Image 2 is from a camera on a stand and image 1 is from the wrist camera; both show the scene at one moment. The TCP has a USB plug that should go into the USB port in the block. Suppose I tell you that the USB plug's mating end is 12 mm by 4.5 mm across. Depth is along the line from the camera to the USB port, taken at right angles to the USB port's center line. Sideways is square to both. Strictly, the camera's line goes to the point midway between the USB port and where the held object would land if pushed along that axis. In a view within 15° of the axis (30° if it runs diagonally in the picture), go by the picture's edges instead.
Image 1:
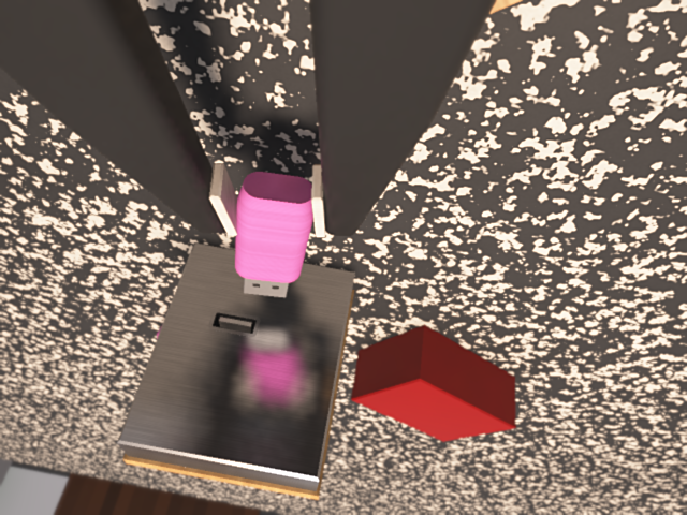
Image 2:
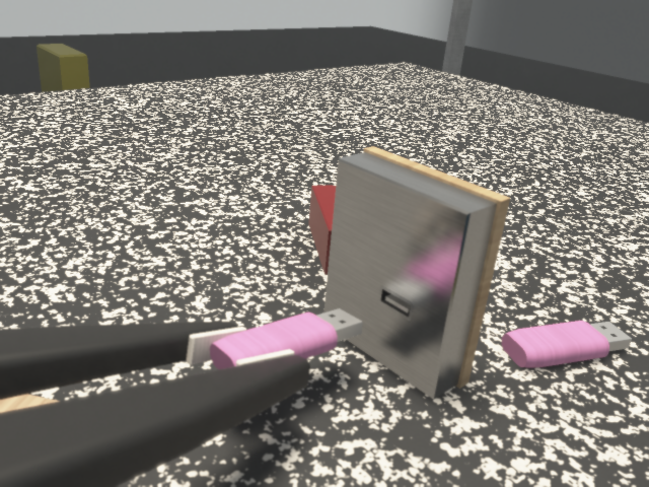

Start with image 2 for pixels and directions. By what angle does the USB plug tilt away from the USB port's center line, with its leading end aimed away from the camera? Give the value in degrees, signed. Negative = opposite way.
-3
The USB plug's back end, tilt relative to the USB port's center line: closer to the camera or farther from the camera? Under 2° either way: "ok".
Farther
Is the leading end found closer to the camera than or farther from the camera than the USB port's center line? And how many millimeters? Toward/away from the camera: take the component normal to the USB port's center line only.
10.4 mm farther
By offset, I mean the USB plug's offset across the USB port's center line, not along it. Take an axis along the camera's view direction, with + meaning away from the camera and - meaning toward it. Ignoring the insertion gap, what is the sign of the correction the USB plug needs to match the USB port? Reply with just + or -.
-
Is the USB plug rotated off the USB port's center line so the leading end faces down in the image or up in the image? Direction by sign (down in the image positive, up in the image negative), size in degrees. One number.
+5
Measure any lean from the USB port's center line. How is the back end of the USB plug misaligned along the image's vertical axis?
Tilted up
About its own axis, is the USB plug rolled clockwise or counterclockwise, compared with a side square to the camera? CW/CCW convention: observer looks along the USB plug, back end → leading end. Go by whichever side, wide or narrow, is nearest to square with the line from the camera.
Clockwise
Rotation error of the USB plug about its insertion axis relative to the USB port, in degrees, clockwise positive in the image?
-8
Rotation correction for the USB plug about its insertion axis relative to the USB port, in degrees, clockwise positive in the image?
+8
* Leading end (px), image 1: (265, 288)
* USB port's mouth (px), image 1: (234, 323)
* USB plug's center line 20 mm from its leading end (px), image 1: (270, 252)
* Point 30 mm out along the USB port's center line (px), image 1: (226, 268)
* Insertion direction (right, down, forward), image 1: [-0.09, 0.56, 0.83]
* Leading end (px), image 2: (350, 320)
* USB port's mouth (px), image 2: (395, 302)
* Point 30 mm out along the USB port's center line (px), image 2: (327, 333)
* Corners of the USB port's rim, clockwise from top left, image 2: (382, 288), (410, 305), (408, 317), (380, 300)
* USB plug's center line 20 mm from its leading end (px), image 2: (300, 336)
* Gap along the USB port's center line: 11.6 mm
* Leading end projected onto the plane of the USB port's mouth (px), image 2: (375, 309)
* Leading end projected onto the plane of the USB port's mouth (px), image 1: (266, 308)
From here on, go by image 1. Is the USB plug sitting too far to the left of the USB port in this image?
No
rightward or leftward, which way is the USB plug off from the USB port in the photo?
rightward
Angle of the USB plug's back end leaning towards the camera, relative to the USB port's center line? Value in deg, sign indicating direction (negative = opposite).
+4
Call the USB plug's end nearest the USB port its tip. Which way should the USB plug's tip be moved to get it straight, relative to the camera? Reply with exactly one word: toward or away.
toward
